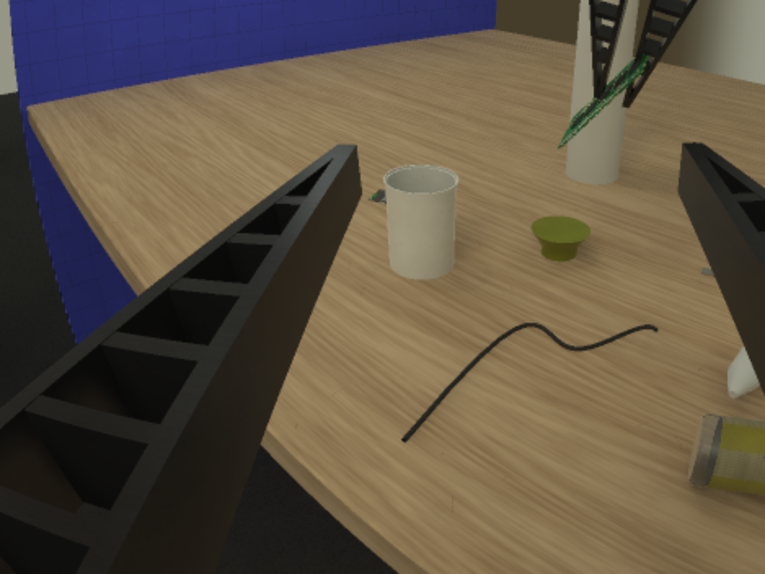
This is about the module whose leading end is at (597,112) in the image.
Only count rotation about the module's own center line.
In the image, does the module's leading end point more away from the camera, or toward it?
Toward
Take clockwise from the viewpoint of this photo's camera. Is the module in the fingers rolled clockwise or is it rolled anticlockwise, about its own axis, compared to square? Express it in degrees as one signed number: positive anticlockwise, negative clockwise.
-26
